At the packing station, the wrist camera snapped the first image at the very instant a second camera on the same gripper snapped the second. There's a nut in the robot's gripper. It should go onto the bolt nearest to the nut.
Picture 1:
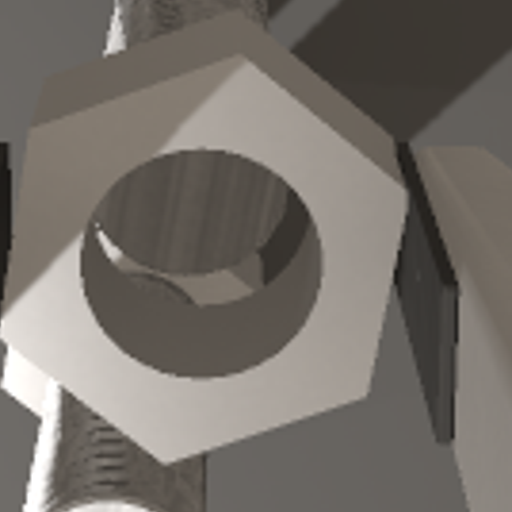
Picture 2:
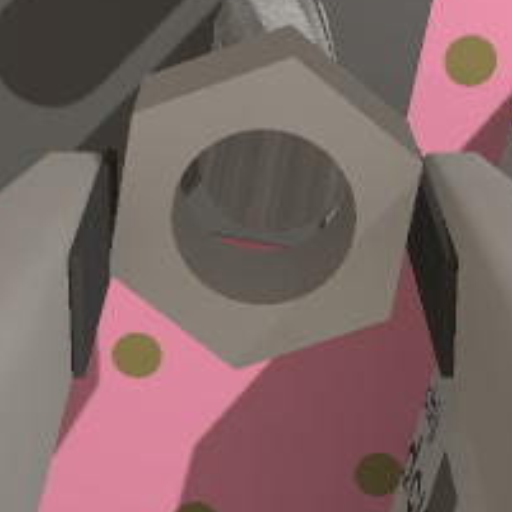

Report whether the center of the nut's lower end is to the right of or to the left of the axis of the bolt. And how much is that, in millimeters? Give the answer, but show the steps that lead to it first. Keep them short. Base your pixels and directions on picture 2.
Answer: Leading end at (263, 171), bolt at (274, 160)
Gap along the axis ≈ 4.0 mm
Pushed straight on, it lands at (263, 159)
Its miss has a component of 11.3 px to the left
Scale that way ≈ 10.03 px/mm
Offset = 11.3 / 10.03 = 1.1 mm
So: Left, 1.1 mm
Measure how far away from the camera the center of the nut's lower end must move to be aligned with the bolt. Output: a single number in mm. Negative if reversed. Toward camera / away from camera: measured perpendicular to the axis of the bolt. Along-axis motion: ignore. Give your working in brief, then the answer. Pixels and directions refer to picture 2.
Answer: Picture 2: leading end at (263, 171), bolt at (274, 160)
Picture 1: leading end at (201, 201), bolt at (186, 182)
Let g be the gap along the axis, d the offset away from picture 2's camera, and s the offset to the right in picture 2
s ≈ -1.1 mm
In picture 2 it looks 1.0 mm out along the axis: 0.3 g + 0.96 d + 0.01 s = 1.0
In picture 1 it looks 1.3 mm out along the axis: 0.31 g - 0.95 d + 0.04 s = 1.3
Solving: g = 3.9 mm, d = -0.2 mm
So: 0.2
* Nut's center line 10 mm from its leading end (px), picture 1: (201, 247)
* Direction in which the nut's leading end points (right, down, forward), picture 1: [0.00, -0.28, 0.96]
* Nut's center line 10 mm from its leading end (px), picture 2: (263, 205)
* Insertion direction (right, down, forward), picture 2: [0.00, -0.28, 0.96]
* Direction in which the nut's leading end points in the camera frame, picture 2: [0.00, -0.28, 0.96]
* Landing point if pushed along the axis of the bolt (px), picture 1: (201, 184)
